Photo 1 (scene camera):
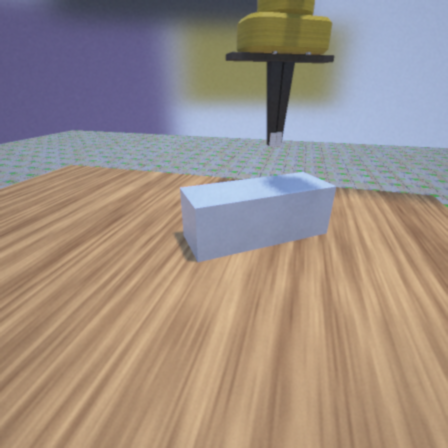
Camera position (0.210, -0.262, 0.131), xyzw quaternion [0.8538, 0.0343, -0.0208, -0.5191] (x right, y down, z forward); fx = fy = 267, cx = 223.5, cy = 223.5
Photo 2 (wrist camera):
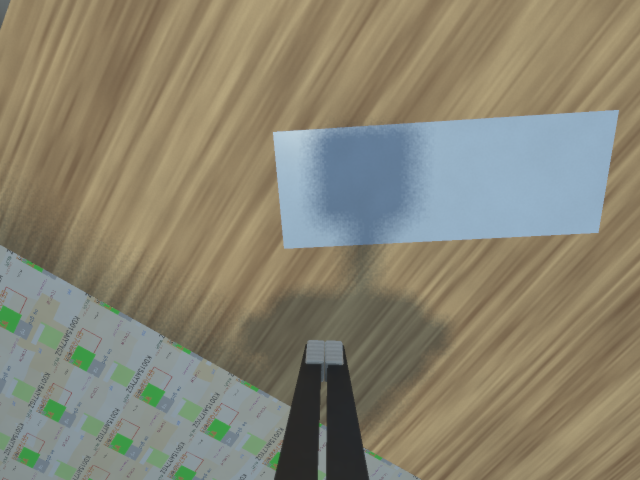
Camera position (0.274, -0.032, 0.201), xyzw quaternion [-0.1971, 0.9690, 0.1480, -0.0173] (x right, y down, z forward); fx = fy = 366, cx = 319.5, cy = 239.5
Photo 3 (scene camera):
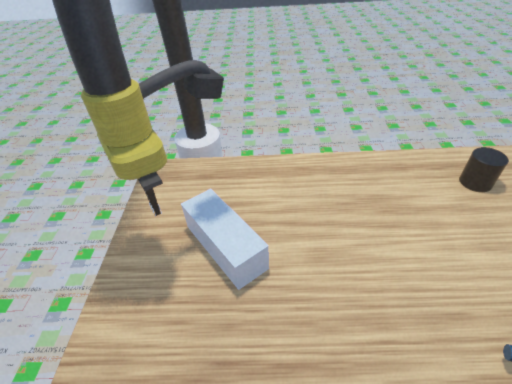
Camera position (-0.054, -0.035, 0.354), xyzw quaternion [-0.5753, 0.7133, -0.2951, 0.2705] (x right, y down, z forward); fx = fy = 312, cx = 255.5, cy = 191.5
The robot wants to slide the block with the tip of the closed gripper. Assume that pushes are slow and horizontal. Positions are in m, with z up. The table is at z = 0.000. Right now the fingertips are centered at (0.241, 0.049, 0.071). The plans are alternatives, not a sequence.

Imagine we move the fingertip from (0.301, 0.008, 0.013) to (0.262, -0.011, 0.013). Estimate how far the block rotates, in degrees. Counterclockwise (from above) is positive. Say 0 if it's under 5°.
0

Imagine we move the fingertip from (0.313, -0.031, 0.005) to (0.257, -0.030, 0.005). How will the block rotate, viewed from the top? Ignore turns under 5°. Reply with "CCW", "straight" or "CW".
CCW

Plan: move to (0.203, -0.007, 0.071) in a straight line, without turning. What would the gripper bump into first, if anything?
Nothing
